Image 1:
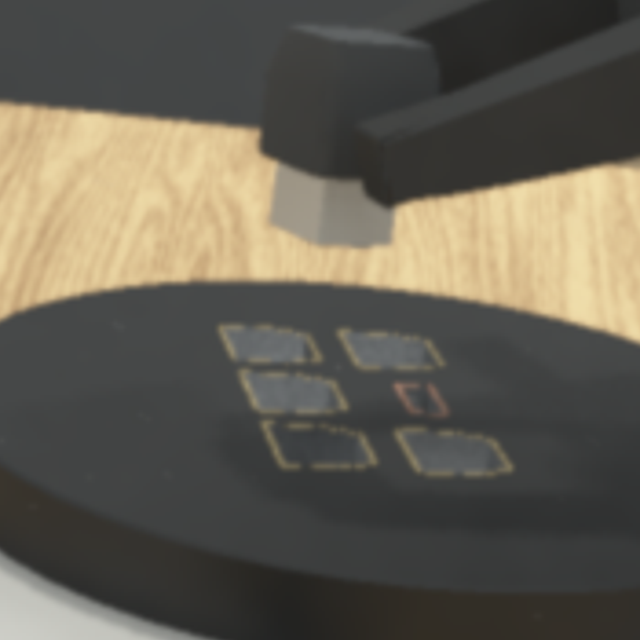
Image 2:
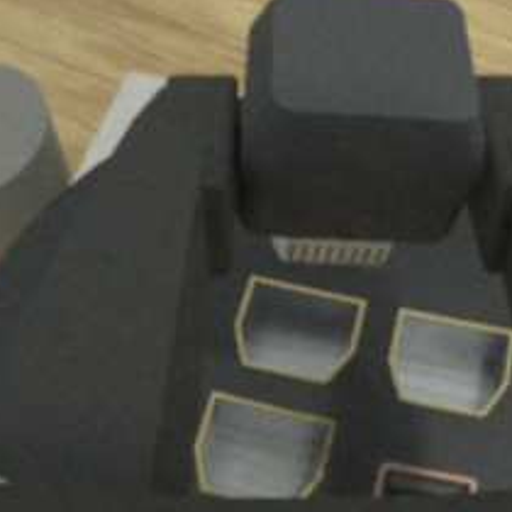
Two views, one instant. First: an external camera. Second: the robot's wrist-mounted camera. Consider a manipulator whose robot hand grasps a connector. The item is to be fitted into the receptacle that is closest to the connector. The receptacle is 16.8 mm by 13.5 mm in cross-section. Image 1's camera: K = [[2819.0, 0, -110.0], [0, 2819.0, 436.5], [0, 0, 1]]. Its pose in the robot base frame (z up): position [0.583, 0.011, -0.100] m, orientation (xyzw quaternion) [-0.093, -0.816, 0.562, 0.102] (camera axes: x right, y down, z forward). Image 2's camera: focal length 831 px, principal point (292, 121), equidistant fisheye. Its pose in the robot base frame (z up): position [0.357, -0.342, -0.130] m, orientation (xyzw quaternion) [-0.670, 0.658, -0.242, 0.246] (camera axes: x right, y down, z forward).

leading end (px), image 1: (333, 237)
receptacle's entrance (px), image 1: (320, 446)
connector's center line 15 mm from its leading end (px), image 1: (346, 133)
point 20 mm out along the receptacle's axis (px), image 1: (336, 316)
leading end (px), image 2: (331, 214)
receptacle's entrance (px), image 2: (296, 330)
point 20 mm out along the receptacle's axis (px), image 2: (297, 261)
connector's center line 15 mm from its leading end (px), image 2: (350, 139)
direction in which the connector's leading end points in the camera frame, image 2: [-0.10, 0.60, 0.80]
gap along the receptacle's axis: 30.7 mm
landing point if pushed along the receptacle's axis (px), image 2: (323, 329)
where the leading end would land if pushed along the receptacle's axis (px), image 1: (308, 437)

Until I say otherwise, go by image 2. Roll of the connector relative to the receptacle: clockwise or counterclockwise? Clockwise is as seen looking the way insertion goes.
counterclockwise

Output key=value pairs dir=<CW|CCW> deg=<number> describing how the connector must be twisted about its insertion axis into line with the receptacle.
dir=CW deg=14.6

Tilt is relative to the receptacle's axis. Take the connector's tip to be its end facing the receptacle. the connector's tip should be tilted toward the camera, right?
yes

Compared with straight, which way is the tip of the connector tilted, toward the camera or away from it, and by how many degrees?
Away from the camera, 3.1°

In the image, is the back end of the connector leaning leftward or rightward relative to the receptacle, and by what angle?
Rightward, 5.7°

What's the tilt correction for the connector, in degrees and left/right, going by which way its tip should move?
5.7° right

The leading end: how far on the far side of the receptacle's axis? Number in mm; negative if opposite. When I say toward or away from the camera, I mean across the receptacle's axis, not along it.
0.3

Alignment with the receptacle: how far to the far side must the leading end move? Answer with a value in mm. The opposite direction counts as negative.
-0.3

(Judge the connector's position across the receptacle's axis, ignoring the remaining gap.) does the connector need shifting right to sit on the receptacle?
no
